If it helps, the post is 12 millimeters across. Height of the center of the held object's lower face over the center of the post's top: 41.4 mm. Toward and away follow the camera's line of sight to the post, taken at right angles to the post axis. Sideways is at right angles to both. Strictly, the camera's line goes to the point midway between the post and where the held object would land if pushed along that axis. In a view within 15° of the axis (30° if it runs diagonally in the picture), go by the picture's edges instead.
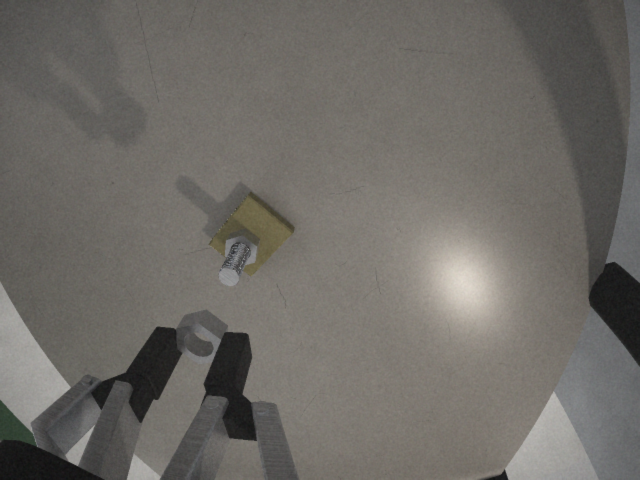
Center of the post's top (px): (228, 277)
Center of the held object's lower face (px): (206, 330)
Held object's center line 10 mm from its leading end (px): (198, 344)
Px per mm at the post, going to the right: 1.9
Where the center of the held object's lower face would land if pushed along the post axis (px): (229, 276)
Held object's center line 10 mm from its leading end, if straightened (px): (199, 346)
